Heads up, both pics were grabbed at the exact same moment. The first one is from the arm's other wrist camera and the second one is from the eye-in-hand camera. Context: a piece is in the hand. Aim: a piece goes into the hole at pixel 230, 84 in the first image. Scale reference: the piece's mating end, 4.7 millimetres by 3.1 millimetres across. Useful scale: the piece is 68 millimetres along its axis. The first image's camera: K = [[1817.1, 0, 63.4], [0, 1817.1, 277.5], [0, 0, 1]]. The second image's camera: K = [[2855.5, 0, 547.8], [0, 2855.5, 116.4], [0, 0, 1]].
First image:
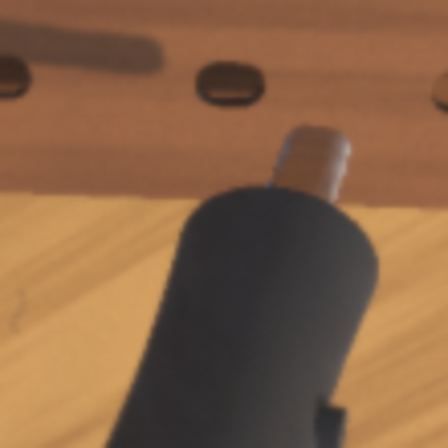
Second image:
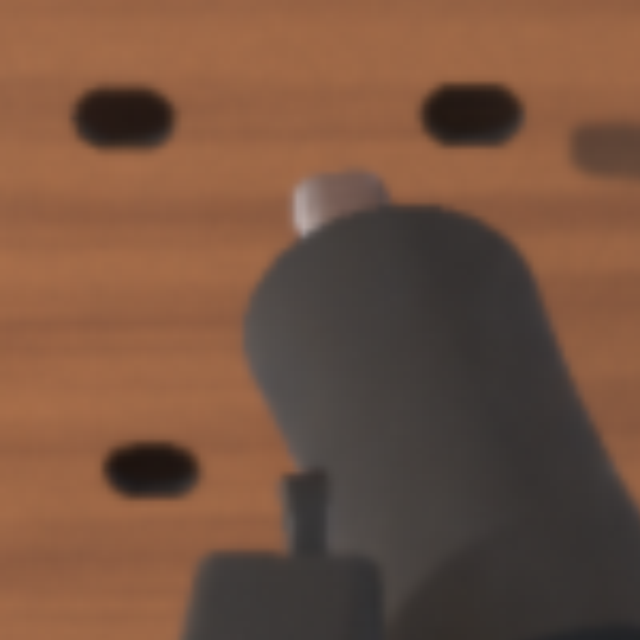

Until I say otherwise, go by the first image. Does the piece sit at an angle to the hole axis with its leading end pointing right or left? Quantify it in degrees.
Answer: Right, 12°

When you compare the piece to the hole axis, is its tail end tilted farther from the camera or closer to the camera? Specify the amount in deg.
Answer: Farther, 5°

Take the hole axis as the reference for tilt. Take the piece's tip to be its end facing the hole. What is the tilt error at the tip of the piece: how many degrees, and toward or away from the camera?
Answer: 5° toward the camera

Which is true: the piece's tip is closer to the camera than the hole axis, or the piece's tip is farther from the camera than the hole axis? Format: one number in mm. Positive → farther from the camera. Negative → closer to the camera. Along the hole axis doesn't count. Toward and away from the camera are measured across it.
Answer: +0.7

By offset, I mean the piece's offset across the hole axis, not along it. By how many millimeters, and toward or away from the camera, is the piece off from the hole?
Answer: 0.7 mm away from the camera.

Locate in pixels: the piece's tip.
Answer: [318, 143]

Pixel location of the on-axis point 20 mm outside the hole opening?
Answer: [228, 210]

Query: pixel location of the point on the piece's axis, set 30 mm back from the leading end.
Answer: [223, 412]

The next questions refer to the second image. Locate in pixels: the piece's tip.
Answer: [340, 199]

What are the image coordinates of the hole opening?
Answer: [472, 115]

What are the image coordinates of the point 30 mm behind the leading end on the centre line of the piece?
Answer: [465, 493]

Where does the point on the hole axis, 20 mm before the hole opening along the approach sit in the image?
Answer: [470, 321]

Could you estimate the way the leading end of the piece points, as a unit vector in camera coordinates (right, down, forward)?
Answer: [-0.23, -0.35, 0.91]

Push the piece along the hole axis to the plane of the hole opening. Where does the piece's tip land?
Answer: [348, 112]

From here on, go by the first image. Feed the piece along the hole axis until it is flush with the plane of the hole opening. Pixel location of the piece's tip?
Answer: [313, 90]
